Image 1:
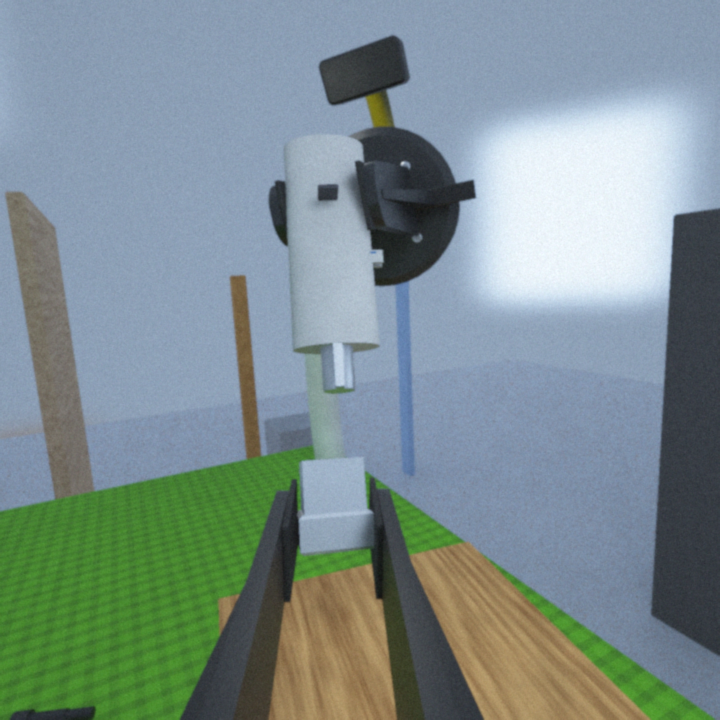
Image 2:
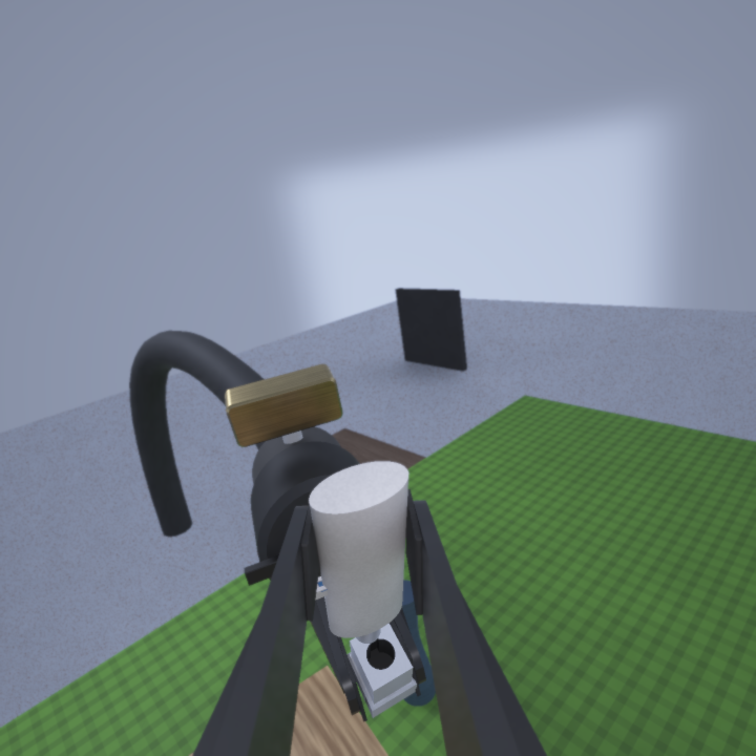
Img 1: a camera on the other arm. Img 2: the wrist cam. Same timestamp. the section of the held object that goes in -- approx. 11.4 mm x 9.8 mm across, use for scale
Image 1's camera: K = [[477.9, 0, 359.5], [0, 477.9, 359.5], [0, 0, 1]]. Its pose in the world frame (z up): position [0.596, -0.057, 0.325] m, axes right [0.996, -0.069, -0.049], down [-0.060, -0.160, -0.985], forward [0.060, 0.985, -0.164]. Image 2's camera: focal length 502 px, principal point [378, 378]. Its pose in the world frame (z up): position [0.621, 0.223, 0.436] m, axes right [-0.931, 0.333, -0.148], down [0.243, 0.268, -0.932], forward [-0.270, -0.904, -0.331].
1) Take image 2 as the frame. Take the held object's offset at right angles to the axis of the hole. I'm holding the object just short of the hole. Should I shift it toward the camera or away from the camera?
I should shift it toward the camera.
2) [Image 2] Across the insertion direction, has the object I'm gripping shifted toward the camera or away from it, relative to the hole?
It has shifted away from the camera.
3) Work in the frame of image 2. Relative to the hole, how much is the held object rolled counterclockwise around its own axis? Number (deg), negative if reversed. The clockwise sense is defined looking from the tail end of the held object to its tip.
-5
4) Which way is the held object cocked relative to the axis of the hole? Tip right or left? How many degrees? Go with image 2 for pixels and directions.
0°
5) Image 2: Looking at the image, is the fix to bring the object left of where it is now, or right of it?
The fix is to bring it right.
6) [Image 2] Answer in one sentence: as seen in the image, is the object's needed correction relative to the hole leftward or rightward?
Its needed correction is rightward.
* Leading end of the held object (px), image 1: [339, 391]
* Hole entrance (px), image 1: [329, 459]
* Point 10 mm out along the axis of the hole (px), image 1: [327, 425]
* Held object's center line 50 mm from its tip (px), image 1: [329, 237]
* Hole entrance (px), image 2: [380, 653]
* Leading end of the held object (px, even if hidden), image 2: [367, 629]
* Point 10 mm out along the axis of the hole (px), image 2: [380, 643]
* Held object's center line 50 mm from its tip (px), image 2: [363, 556]
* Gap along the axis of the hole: 19.8 mm
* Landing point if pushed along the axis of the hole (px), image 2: [368, 652]
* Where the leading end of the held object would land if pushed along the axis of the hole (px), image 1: [343, 458]
